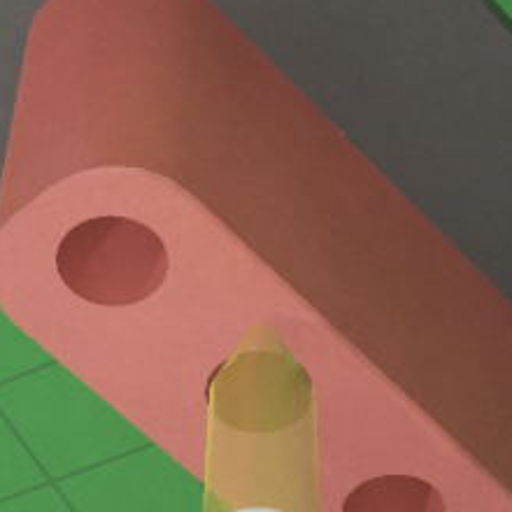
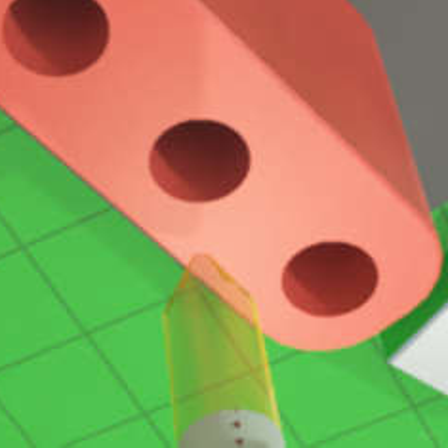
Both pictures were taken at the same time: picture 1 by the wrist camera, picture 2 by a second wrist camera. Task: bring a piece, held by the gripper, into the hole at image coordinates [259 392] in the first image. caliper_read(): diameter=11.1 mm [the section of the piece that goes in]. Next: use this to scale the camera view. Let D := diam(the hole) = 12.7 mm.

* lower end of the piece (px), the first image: (262, 333)
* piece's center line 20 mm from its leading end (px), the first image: (261, 469)
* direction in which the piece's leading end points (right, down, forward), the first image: [0.09, -0.46, 0.88]
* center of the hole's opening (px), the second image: (199, 161)
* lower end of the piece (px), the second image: (201, 261)
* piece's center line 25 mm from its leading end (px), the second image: (225, 413)
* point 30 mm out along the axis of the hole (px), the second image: (213, 335)
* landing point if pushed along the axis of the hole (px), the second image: (200, 241)
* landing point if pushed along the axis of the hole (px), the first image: (261, 309)
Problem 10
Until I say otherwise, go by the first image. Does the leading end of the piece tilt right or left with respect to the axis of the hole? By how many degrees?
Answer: right, 3.1°
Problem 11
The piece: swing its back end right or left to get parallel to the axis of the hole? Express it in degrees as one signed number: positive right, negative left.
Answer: 3.1
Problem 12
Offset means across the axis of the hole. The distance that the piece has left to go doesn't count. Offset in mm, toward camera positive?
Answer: 12 mm
